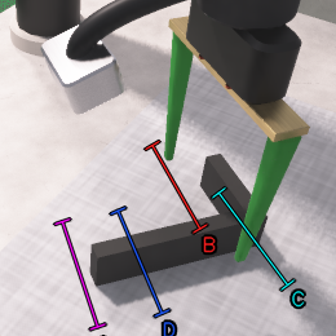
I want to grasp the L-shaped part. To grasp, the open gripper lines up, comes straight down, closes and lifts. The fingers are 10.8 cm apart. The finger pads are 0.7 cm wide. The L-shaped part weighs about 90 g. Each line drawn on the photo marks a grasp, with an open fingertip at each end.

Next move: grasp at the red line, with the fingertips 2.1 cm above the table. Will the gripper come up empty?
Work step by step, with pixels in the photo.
Open fingertips: (152, 145) and (200, 228)
Way in: a finger hits the L-shaped part at (207, 220).
Answer: Yes
